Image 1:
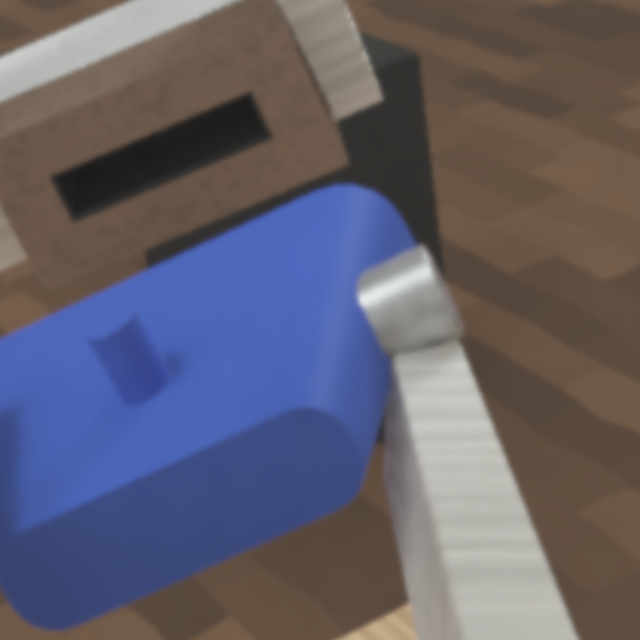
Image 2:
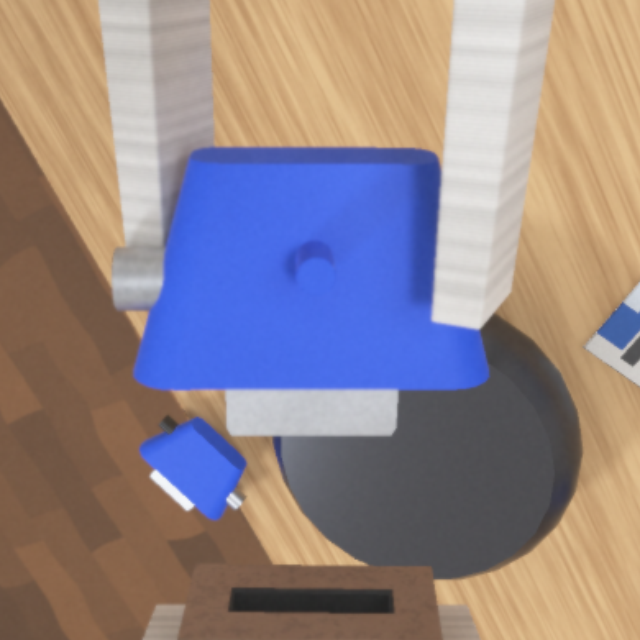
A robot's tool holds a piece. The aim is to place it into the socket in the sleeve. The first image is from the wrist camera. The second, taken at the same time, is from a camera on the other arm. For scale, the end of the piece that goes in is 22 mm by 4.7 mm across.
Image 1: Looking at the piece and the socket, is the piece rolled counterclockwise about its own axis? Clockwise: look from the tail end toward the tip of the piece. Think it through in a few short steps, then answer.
Across its tip, its midline runs from (75, 339) to (276, 244)
Matched to the socket, that would run from (72, 334) to (279, 249)
So it's rolled about 3° counterclockwise
Answer: yes
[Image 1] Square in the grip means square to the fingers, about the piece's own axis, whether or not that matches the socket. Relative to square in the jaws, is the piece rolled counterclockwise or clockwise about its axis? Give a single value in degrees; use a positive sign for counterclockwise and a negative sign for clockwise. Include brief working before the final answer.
Across its tip, its midline runs from (75, 339) to (276, 244)
Square in the fingers, that would run from (62, 293) to (288, 290)
So it's rolled about 26° counterclockwise
Answer: 26
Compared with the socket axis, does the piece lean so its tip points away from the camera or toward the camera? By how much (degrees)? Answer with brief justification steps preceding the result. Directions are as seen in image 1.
If it were straight, the piece would be seen about 29° from end-on
It's seen about 27° from end-on
Its tail end leans 29 - 27 = 2° toward the camera, so its tip points away from the camera
Answer: away, 2°
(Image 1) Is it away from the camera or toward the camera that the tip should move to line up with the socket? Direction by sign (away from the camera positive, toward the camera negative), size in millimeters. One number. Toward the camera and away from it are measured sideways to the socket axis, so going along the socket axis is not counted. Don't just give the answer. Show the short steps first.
Image 1: tip at (175, 292), socket at (161, 157)
Image 2: tip at (311, 427), socket at (311, 600)
Let g be the gap along the axis, d the offset away from image 1's camera, and s the offset to the right in image 1
s ≈ 0.4 mm
In image 1 it looks 12.4 mm out along the axis: 0.43 g + 0.9 d = 12.4
In image 2 it looks 22.5 mm out along the axis: 0.82 g + 0.53 d + 0.21 s = 22.5
Solving: g = 26.7 mm, d = 1.0 mm
Answer: -1.0
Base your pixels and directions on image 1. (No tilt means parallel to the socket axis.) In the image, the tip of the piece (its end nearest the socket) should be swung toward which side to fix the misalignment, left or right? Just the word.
left
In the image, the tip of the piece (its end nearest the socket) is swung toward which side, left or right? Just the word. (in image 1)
right
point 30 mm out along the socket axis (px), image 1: (171, 300)
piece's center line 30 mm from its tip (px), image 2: (313, 204)
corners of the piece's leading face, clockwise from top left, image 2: (232, 420), (388, 419), (391, 435), (231, 435)
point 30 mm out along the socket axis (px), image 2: (310, 408)
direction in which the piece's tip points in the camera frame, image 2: [-0.01, 0.89, 0.45]
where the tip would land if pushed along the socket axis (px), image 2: (311, 595)
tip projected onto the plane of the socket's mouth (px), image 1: (165, 166)
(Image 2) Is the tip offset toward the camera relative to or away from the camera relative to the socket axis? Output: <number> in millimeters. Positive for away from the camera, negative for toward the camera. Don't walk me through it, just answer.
1.1
